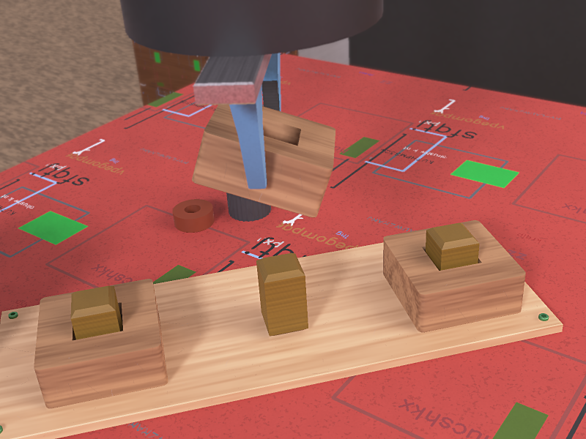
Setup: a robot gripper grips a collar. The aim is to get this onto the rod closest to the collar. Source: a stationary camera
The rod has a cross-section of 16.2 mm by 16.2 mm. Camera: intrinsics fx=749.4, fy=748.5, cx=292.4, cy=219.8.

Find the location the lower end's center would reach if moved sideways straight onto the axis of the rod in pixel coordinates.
[273, 179]
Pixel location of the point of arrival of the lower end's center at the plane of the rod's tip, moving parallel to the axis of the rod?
[268, 259]
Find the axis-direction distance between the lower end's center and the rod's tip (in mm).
37.0
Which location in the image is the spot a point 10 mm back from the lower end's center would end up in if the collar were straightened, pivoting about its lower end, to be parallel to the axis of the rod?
[258, 152]
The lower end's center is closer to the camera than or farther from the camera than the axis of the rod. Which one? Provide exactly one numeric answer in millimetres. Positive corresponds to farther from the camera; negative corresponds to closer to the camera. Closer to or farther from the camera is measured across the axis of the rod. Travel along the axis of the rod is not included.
+3.4
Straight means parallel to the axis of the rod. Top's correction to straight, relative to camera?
3° toward the camera.
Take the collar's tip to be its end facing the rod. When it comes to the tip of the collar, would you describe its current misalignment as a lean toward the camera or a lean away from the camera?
Toward
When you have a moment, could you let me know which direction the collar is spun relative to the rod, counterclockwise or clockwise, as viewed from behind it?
Clockwise
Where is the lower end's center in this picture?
[261, 176]
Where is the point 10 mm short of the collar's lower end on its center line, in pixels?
[268, 152]
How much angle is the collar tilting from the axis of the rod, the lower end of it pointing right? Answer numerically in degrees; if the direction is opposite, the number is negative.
-20
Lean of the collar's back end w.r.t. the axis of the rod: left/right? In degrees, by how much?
20° right
